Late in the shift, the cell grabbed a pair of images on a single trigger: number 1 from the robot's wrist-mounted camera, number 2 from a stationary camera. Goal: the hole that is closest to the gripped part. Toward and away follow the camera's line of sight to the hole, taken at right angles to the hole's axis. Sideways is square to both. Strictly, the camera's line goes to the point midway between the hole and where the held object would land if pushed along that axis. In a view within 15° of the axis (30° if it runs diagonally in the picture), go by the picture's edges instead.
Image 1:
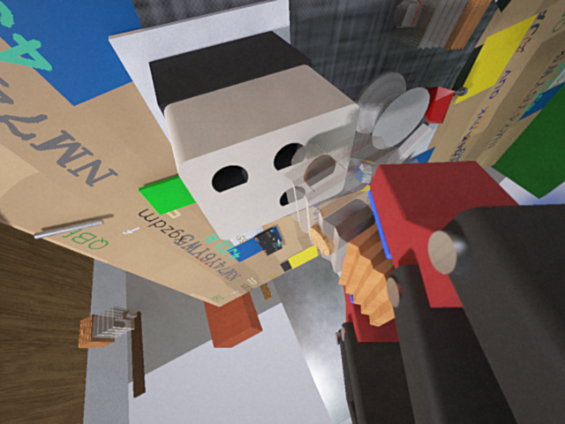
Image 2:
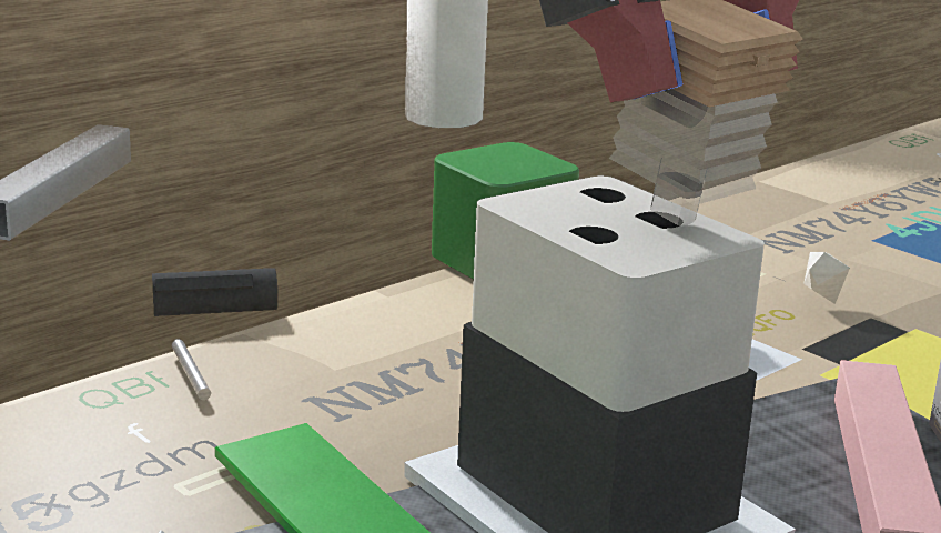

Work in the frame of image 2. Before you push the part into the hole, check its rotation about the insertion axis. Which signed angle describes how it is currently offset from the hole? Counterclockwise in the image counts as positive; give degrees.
+4°
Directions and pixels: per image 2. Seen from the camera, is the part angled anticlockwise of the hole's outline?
Yes
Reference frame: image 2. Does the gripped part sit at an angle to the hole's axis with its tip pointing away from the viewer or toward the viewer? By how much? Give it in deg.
Away, 5°
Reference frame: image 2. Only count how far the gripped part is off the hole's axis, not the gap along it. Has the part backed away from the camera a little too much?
No
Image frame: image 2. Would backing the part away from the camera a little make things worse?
No
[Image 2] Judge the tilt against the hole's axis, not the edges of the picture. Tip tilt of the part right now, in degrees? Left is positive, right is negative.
+6°
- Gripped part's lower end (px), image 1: (305, 157)
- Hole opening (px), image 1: (289, 158)
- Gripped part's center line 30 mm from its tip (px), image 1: (355, 204)
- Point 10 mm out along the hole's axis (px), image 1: (300, 173)
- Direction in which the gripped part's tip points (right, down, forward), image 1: [-0.53, -0.67, 0.53]
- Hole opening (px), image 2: (658, 219)
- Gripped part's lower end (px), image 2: (672, 215)
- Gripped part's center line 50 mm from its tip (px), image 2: (706, 58)
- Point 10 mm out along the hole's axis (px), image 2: (661, 188)
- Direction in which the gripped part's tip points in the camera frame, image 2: [-0.13, 0.88, 0.46]
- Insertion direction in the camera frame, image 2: [-0.04, 0.93, 0.37]
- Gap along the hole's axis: 3.2 mm
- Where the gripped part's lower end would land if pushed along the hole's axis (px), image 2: (671, 225)
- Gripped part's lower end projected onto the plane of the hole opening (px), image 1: (301, 153)
